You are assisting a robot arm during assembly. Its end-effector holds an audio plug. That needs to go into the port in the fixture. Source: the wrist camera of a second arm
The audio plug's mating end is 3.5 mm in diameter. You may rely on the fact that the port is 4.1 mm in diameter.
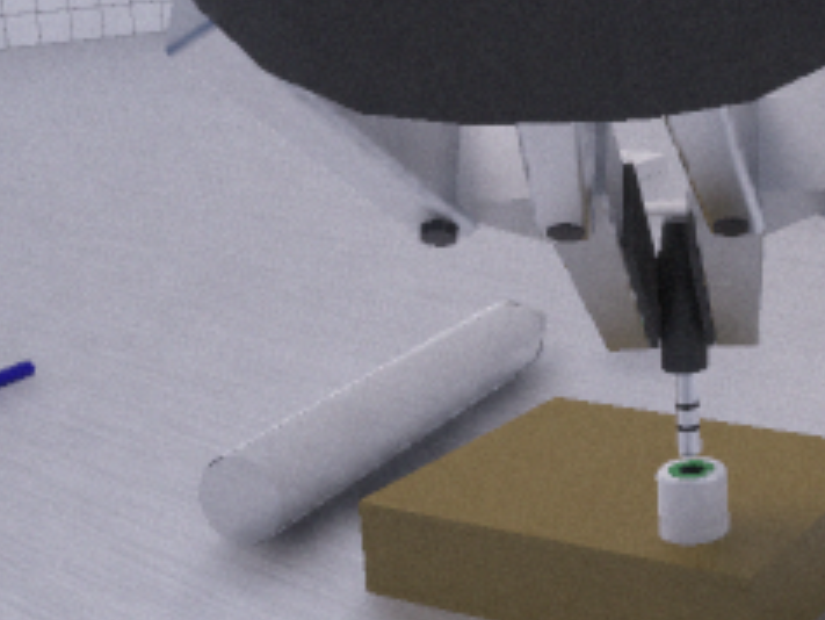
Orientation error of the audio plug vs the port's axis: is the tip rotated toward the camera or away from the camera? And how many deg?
0 degrees
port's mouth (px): (691, 469)
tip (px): (689, 454)
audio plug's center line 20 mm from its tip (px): (683, 328)
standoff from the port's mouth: 2.4 mm
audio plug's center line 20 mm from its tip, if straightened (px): (683, 328)
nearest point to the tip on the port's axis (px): (690, 454)
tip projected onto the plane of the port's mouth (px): (690, 469)
